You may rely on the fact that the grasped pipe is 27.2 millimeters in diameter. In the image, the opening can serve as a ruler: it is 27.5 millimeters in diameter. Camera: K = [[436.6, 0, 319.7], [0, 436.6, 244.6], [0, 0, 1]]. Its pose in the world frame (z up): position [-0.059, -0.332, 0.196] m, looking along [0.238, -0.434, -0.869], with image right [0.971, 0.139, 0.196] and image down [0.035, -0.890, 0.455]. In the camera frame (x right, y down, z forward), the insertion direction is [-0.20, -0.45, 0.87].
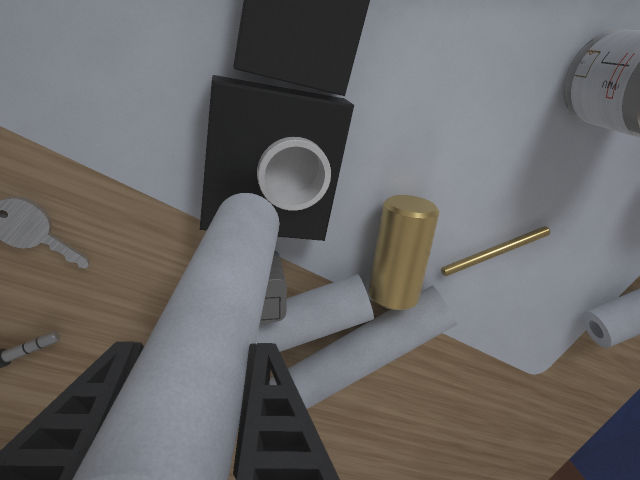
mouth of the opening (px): [295, 176]
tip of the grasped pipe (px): [247, 222]
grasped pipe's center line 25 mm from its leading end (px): [238, 249]
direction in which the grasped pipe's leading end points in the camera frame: [0.00, -0.46, 0.89]
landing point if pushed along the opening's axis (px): [246, 210]
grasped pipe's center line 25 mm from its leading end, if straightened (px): [251, 249]
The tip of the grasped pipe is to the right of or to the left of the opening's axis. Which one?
left
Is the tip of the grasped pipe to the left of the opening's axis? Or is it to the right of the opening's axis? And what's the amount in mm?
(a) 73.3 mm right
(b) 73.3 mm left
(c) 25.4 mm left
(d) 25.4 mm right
c
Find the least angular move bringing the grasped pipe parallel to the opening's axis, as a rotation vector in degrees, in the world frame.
[-2, 11, 0]
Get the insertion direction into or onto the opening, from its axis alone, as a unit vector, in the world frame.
[0.00, 0.00, -1.00]
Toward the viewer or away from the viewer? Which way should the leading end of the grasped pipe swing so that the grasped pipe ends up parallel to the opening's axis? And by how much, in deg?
2.4 degrees toward
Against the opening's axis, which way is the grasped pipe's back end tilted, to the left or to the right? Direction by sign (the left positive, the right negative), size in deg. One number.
+11.3
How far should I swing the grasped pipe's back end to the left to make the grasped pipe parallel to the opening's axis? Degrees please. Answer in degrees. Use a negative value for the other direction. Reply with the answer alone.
-11.3
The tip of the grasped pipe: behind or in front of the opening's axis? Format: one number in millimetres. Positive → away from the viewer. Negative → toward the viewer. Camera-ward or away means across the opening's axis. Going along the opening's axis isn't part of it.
+9.9
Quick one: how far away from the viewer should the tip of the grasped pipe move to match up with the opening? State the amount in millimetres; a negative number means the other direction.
-9.9
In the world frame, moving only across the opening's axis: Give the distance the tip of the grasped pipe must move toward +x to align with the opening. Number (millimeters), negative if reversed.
+20.6
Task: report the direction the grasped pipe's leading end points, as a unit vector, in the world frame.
[0.20, 0.03, -0.98]
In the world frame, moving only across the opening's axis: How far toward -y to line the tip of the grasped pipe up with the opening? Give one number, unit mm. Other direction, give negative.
-17.8
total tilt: 11.5 degrees
